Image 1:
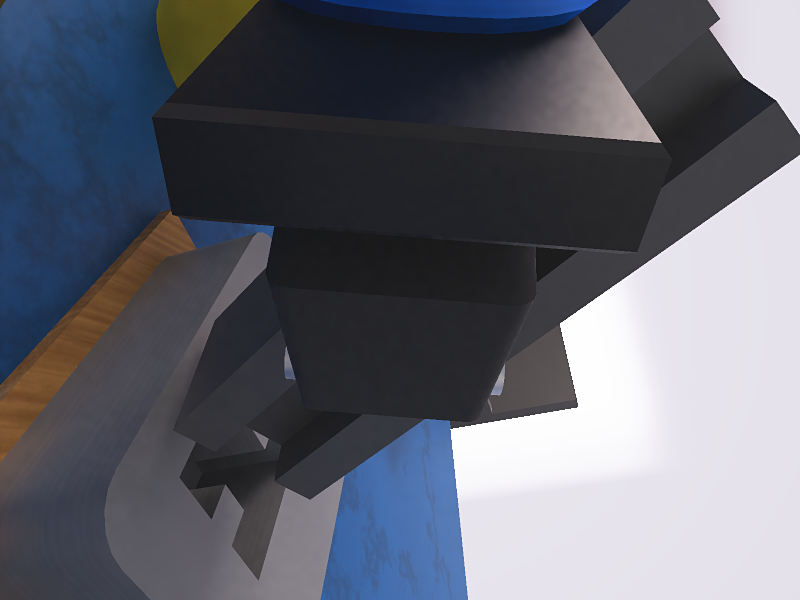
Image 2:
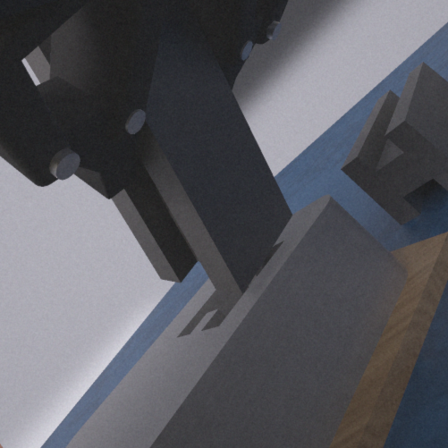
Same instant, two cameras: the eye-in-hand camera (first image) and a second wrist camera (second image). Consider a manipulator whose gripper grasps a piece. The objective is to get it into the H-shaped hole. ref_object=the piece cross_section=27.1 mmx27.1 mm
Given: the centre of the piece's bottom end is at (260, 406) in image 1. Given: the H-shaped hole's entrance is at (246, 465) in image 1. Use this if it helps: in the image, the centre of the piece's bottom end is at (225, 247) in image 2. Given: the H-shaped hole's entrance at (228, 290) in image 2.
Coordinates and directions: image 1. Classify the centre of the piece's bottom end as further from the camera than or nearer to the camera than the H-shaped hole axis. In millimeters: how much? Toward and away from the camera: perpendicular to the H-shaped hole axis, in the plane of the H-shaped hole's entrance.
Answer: 10.5 mm nearer
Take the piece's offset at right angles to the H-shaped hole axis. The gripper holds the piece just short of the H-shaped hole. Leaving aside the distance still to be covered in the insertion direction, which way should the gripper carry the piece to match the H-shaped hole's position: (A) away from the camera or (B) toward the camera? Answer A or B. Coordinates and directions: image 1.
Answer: A
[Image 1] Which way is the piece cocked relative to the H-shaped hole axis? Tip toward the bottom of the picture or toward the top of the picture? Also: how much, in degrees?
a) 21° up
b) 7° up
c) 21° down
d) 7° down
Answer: c
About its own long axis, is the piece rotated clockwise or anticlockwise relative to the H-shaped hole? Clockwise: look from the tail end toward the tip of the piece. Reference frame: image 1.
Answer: Anticlockwise
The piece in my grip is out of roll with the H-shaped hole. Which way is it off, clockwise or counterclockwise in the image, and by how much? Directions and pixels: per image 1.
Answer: Counterclockwise, by 5°.
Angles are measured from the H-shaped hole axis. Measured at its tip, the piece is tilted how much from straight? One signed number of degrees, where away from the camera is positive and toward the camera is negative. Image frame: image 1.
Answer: +20°
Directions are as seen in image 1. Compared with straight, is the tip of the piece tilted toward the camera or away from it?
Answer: The tip is tilted 20° away from the camera.
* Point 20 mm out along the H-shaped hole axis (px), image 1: (338, 450)
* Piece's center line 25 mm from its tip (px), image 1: (348, 330)
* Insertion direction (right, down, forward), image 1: [-0.95, 0.21, 0.23]
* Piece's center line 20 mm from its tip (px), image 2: (190, 184)
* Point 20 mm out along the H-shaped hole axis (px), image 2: (179, 238)
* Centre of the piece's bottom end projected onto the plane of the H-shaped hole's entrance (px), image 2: (254, 278)
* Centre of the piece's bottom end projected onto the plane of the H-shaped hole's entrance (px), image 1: (210, 415)
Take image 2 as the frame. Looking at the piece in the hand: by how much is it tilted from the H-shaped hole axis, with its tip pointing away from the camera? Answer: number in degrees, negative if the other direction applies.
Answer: 26
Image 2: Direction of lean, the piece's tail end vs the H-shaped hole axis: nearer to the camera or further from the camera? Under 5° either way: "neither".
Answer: Nearer
